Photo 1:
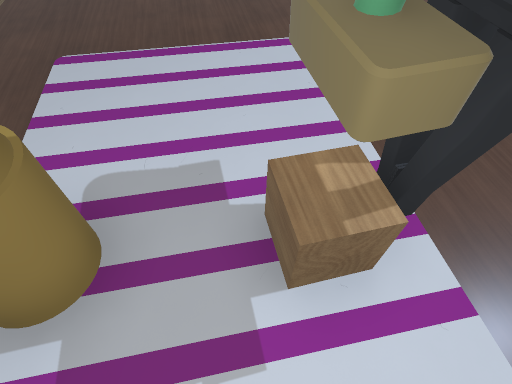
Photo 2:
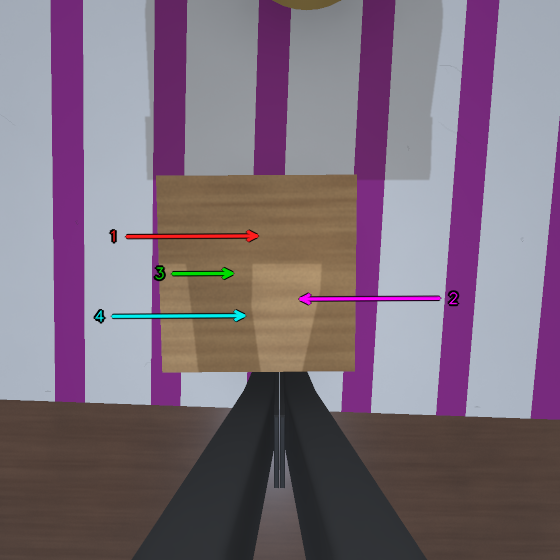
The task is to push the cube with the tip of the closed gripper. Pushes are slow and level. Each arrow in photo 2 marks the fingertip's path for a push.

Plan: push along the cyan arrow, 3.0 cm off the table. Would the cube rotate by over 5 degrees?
Yes

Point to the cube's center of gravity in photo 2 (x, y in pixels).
(264, 274)
